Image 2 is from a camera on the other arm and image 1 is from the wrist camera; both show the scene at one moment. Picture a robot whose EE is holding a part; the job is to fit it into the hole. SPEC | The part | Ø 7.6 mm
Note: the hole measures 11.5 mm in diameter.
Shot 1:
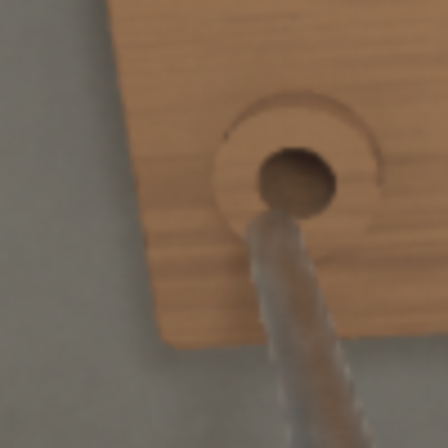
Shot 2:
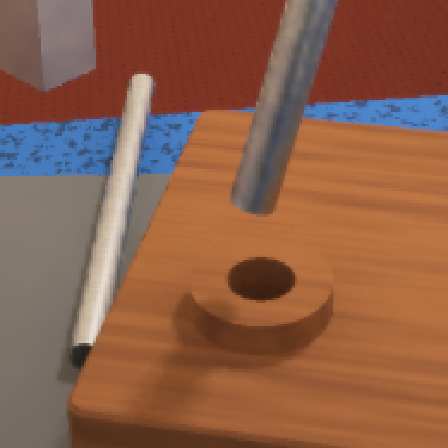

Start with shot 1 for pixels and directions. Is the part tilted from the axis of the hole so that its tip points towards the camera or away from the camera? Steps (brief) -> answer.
Tip at [272, 235]
50 mm back along its center line: [304, 347]
If it were straight, that would be at [210, 437]
The difference has a component of 100.7 px towards the camera
At about 7.78 px/mm, that's 100.7 / 7.78 = 12.9 mm
Its rear end leans asin(12.9 / 50) = 15° that way, so its tip points away from the camera
Answer: Away
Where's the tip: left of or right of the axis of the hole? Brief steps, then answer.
Tip at [272, 235], hole at [296, 183]
Gap along the axis ≈ 15.3 mm
Pushed straight in, it lands at [287, 188]
Its miss has a component of 7.3 px left
Scale that way ≈ 6.94 px/mm
Offset = 7.3 / 6.94 = 1.1 mm
Answer: Left
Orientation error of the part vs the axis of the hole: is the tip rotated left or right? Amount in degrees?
Left, 8°
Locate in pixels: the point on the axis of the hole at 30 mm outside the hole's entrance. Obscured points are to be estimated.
[267, 282]
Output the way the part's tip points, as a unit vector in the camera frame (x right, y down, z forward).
[-0.22, -0.13, 0.97]
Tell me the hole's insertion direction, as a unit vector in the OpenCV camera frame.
[0.00, -0.33, 0.94]
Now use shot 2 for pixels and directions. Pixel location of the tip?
[252, 203]
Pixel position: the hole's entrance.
[261, 278]
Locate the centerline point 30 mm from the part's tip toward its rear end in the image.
[302, 34]
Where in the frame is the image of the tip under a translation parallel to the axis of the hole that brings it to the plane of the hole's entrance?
[252, 280]
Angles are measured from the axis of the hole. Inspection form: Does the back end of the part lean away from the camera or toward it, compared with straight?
The back end leans 8° away from the camera.
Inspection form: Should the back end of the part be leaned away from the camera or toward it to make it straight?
The back end should be leaned 8° toward the camera.
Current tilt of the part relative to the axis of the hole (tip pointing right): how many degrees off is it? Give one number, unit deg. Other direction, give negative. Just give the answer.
-15
